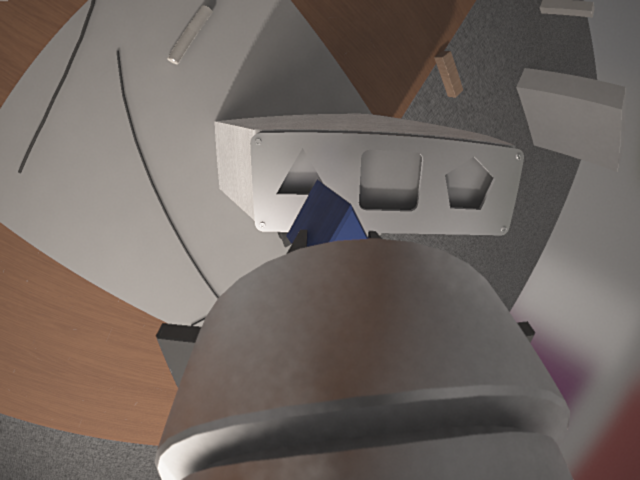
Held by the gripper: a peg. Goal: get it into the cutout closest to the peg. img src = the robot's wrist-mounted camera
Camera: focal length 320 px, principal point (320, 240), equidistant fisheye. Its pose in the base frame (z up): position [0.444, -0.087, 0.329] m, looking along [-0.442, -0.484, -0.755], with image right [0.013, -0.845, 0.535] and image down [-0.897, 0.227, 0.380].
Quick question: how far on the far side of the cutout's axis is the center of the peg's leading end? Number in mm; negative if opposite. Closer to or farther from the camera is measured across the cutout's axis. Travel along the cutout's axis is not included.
3.7
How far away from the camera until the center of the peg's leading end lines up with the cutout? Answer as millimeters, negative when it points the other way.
-3.7
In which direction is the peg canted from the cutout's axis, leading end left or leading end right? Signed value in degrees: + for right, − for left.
-22
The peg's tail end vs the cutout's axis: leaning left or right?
Right
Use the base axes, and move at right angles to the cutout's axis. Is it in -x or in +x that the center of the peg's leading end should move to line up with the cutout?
+x
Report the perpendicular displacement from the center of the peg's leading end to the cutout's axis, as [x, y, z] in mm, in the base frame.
[4.8, 7.9, -5.0]
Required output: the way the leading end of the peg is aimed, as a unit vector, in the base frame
[0.01, -0.19, -0.98]
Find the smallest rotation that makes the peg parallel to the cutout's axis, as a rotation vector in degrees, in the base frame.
[-22, 1, 0]
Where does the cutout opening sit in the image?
(302, 179)
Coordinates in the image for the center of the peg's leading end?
(315, 213)
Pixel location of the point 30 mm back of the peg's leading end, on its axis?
(339, 237)
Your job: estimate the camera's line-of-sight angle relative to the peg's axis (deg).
30°
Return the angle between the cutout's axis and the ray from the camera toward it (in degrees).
16°
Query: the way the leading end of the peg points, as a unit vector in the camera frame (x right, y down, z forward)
[-0.37, -0.42, 0.83]
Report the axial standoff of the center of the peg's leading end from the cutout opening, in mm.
50.0 mm
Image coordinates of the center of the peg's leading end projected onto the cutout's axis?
(297, 205)
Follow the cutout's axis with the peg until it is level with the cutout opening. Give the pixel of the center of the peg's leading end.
(316, 186)
